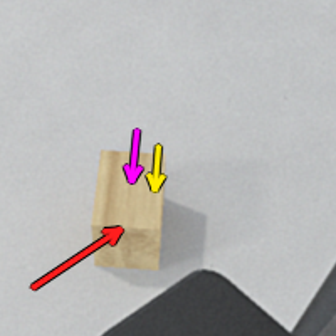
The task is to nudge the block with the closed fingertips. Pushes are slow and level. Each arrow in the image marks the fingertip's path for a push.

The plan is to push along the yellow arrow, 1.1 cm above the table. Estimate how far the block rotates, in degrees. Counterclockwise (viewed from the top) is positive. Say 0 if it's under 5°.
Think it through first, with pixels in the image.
The push goes from [158, 146] to [154, 189].
In the image, it goes mostly down.
The center of mass is at [129, 210]. Projected to the push's height, it's at [129, 217].
The push's line passes right of the center of mass.
Pushing down, right of the center of mass, turns it clockwise.
Answer: -20
